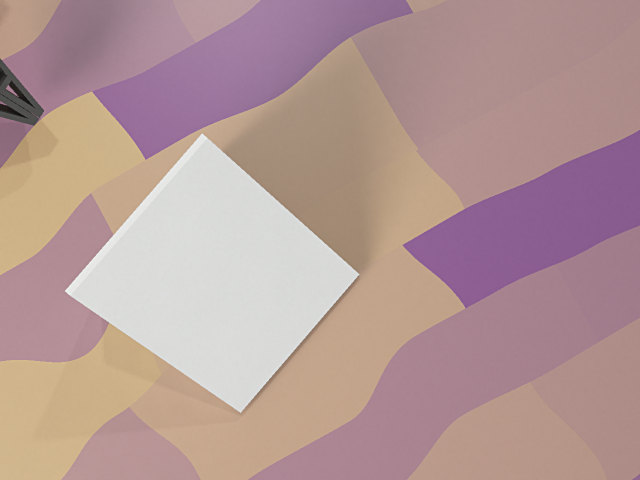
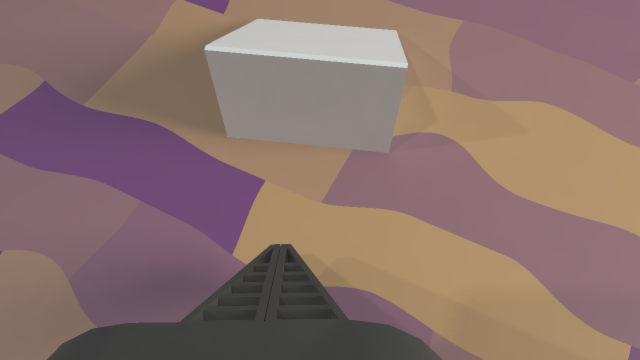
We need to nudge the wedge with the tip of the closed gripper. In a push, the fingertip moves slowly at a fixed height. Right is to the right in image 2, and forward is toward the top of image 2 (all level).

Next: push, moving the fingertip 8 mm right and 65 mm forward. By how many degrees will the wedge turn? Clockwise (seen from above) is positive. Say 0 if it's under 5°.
0

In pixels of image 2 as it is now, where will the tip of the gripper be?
(310, 99)

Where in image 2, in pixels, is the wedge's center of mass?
(314, 72)

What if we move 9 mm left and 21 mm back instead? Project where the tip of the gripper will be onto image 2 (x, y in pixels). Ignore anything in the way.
(243, 343)

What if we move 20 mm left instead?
(211, 268)

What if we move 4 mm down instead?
(282, 273)

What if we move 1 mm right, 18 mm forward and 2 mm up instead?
(285, 210)

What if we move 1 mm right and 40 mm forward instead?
(290, 153)
